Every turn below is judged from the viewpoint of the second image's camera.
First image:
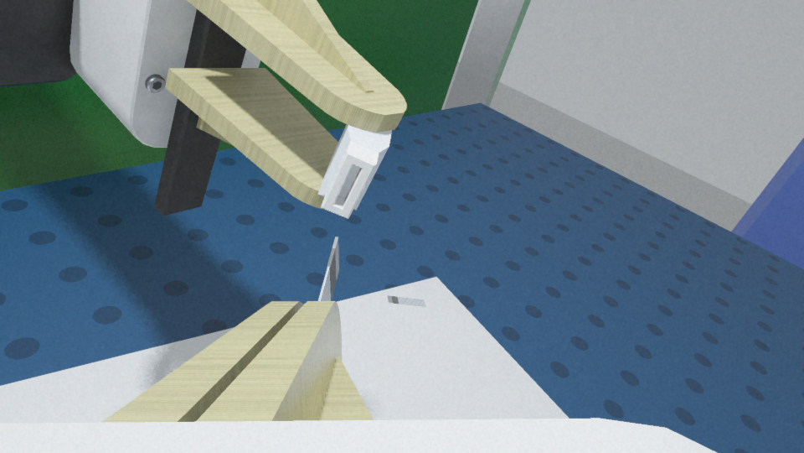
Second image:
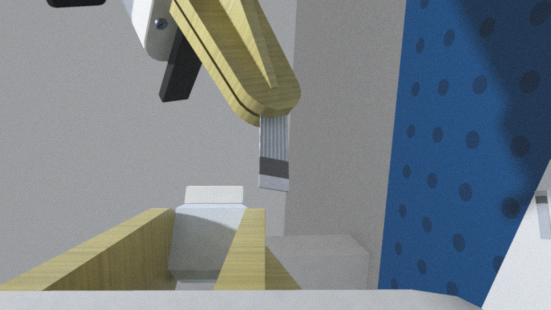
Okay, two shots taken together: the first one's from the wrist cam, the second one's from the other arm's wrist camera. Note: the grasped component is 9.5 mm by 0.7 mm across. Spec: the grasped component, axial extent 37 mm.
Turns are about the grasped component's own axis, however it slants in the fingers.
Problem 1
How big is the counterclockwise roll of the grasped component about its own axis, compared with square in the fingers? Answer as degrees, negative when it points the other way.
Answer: 3.2

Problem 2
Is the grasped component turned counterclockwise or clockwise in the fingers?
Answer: Counterclockwise
